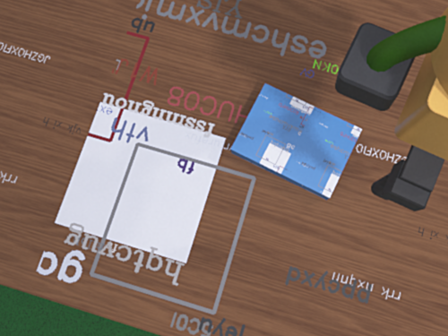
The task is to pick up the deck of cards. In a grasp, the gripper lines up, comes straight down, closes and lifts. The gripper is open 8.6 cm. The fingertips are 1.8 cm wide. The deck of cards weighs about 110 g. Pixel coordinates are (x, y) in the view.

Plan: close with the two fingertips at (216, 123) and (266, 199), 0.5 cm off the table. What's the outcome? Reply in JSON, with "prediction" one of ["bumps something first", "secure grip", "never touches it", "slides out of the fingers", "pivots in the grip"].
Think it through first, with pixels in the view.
Way in: clear.
The fingers overlap it by 1.5 cm from their tips.
They meet a corner or a slope.
That's too steep for friction to hold.
Answer: {"prediction": "slides out of the fingers"}
